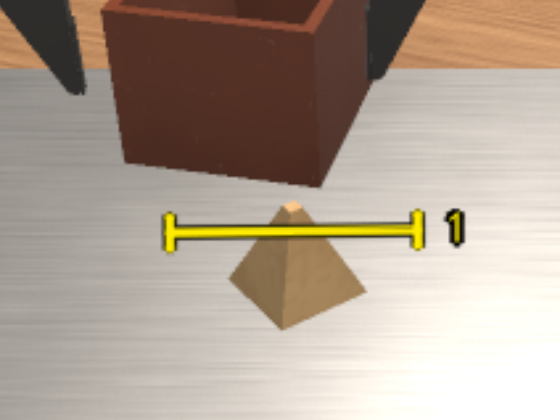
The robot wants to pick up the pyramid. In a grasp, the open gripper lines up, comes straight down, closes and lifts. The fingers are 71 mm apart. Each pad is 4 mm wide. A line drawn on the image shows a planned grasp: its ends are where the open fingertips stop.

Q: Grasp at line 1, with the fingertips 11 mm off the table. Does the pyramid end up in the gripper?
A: No
